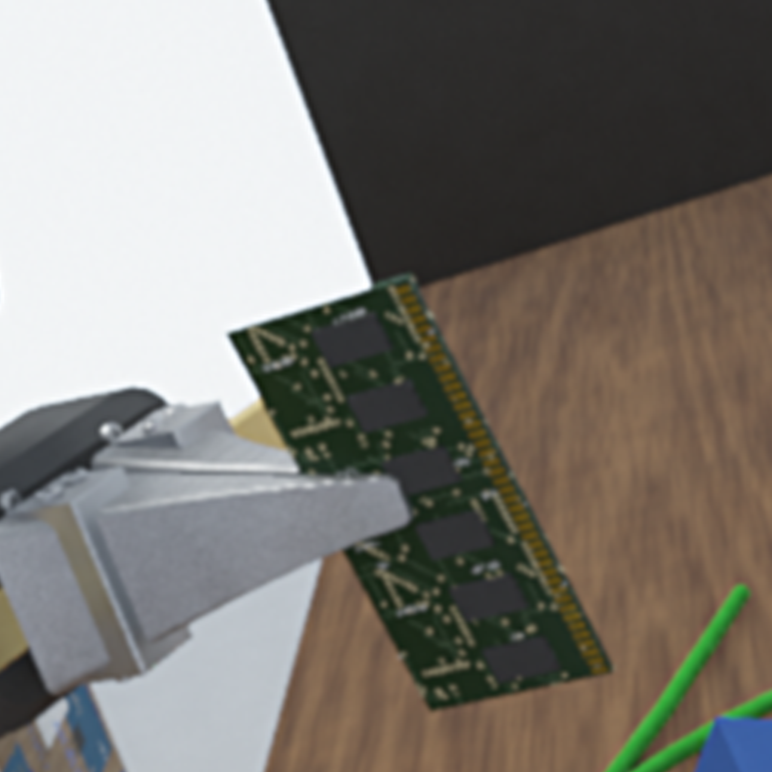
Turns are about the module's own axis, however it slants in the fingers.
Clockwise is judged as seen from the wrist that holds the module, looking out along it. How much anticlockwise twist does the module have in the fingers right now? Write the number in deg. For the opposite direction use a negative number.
-6
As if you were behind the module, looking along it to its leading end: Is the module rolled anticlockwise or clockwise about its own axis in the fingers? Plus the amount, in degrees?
6° clockwise
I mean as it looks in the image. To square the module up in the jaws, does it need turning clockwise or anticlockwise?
Clockwise
